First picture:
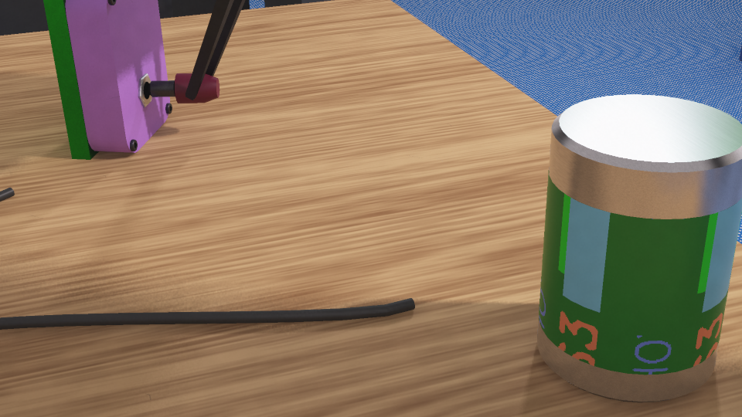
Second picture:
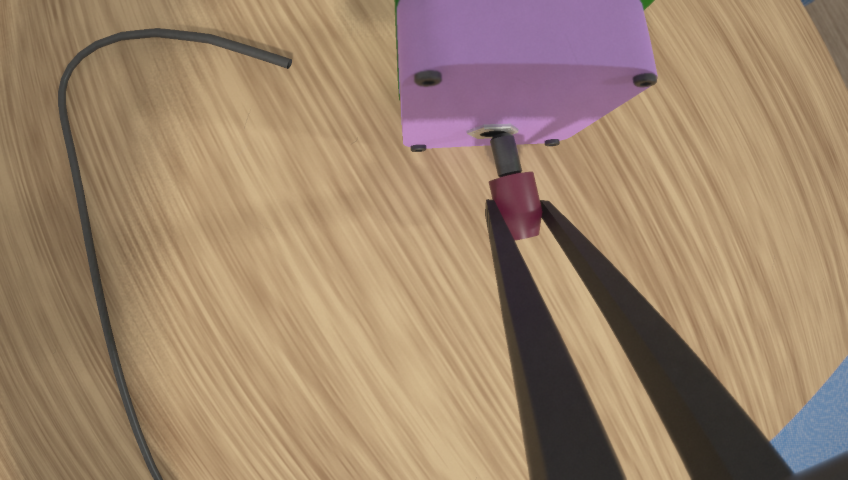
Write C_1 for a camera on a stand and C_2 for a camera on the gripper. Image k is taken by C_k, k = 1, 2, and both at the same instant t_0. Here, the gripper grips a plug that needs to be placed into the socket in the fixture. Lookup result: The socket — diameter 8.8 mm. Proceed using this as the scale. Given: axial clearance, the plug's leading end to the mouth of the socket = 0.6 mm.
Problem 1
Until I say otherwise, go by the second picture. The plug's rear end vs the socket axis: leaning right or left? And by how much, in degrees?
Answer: right, 8.0°
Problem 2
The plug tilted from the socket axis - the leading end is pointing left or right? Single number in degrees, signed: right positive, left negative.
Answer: -8.0
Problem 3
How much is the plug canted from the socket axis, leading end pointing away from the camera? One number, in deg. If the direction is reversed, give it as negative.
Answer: -1.9
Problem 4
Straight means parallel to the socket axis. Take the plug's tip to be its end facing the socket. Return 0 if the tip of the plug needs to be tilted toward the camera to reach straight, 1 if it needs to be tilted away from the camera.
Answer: 1
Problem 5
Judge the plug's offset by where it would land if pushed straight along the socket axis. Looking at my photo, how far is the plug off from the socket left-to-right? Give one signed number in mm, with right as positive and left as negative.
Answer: +2.5 mm
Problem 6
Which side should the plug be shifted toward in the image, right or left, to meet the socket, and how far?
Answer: Left, 2.5 mm
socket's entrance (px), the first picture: [146, 90]
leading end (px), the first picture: [149, 89]
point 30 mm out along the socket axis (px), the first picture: [205, 92]
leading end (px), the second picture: [501, 135]
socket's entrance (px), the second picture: [493, 133]
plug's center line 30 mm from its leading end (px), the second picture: [521, 225]
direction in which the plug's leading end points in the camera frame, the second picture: [-0.21, -0.98, -0.01]
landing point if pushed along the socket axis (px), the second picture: [500, 133]
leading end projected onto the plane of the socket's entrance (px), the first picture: [148, 89]
